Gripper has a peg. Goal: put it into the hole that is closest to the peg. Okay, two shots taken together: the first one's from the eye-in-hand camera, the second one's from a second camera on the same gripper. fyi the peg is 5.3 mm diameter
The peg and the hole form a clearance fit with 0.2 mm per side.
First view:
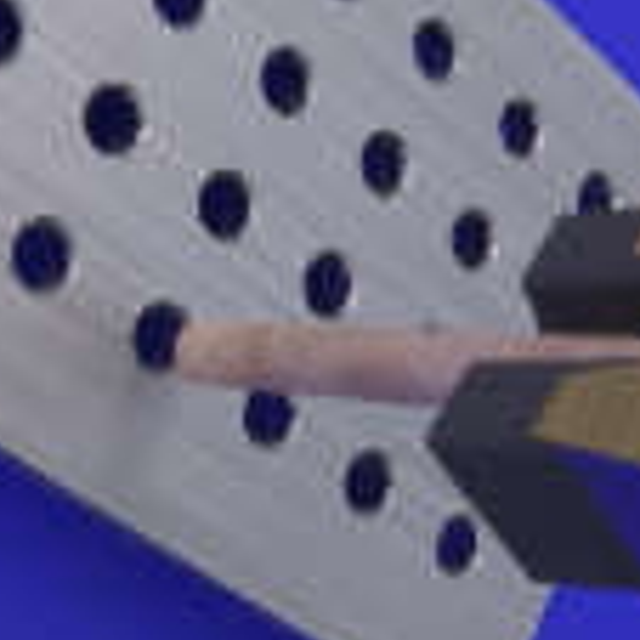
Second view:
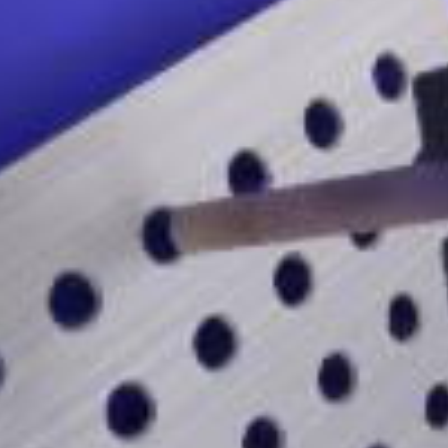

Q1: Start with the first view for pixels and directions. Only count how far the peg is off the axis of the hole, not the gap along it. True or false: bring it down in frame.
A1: False
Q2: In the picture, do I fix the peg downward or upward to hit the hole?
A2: Fix it upward in the picture.
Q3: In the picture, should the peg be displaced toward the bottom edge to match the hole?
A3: No
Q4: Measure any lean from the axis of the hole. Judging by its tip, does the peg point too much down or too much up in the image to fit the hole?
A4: up
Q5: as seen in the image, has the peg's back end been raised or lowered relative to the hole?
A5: it's been lowered.
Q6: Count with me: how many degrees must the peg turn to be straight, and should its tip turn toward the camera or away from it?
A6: 3.2 degrees, toward the camera.
